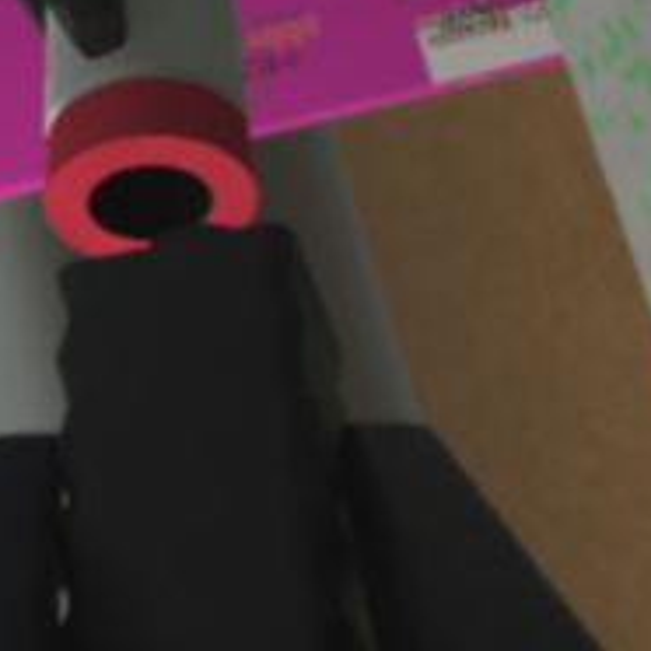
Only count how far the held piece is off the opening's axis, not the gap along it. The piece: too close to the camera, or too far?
Too close
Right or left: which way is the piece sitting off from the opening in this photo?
right
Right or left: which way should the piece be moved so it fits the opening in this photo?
left
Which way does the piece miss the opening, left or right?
right
